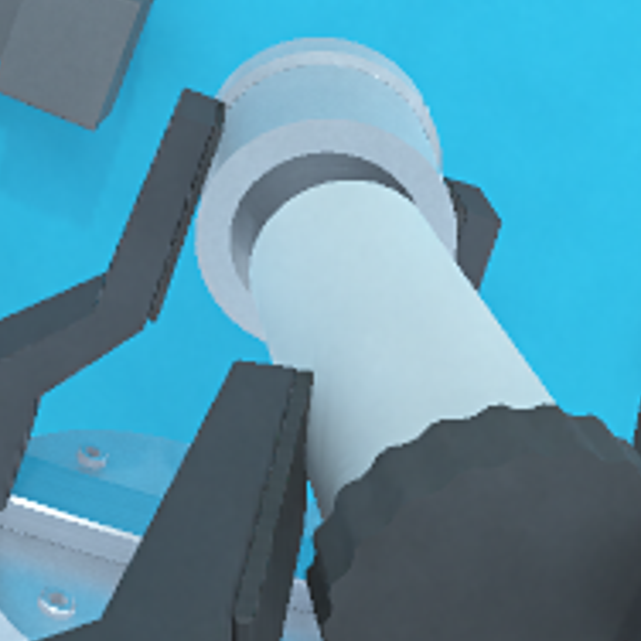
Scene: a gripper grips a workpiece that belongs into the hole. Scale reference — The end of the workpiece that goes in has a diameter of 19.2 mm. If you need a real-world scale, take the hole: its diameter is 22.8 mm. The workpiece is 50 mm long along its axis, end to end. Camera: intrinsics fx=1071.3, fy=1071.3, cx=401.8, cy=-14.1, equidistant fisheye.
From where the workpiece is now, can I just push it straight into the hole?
Not yet. Swing the workpiece's back end 9° left, pivoting on its tip. Move the workpiece 1.4 mm left and 5.0 mm away from the camera. Then push it straight in.
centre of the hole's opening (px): (326, 242)
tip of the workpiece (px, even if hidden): (341, 263)
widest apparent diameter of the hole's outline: 193 px
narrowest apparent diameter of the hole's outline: 173 px
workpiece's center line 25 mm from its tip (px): (405, 395)
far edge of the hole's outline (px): (335, 326)
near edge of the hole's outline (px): (317, 152)
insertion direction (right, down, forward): [-0.10, -0.19, 0.98]
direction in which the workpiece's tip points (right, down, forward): [-0.26, -0.20, 0.94]
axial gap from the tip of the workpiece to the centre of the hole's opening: 16.1 mm
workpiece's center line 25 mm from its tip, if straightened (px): (357, 396)
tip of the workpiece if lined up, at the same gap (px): (332, 307)
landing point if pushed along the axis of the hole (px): (334, 202)
